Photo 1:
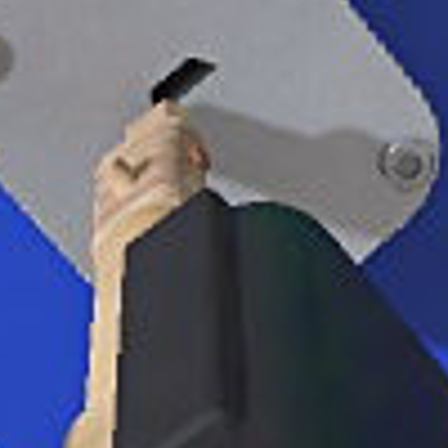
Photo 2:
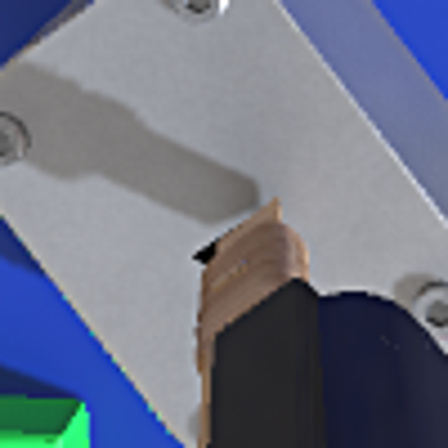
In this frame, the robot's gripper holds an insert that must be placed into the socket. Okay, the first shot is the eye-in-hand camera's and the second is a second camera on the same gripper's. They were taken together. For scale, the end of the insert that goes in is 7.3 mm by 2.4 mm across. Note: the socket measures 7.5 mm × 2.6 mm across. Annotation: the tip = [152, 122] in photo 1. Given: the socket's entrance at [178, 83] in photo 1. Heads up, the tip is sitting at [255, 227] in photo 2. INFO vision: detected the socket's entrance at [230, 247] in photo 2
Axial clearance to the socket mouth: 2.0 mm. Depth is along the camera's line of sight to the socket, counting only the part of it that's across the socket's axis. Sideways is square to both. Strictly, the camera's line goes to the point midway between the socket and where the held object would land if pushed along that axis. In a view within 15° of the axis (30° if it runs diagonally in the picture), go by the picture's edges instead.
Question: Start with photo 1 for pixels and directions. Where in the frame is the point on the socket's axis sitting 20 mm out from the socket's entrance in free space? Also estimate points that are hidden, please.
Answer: [227, 155]

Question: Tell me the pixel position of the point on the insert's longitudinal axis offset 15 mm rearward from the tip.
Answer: [151, 184]

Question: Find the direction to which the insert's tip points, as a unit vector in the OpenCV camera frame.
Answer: [0.01, -0.21, 0.98]

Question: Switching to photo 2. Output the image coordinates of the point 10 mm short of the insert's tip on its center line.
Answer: [254, 268]

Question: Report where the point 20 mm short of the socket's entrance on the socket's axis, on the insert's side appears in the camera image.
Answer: [178, 336]

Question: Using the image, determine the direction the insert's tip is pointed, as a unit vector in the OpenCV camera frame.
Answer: [0.01, -0.21, 0.98]

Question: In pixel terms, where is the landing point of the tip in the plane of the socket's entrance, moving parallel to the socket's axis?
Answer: [259, 219]

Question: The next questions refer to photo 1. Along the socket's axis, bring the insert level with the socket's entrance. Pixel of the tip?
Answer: [148, 116]

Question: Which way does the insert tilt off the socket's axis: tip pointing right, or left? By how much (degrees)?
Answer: 12° right

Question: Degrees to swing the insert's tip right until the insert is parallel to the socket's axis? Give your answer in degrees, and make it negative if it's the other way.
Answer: -12

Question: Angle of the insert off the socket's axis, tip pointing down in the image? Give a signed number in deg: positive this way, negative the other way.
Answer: -1

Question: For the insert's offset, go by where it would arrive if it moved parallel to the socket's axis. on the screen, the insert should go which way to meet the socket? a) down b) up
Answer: b

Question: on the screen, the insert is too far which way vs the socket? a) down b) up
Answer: a
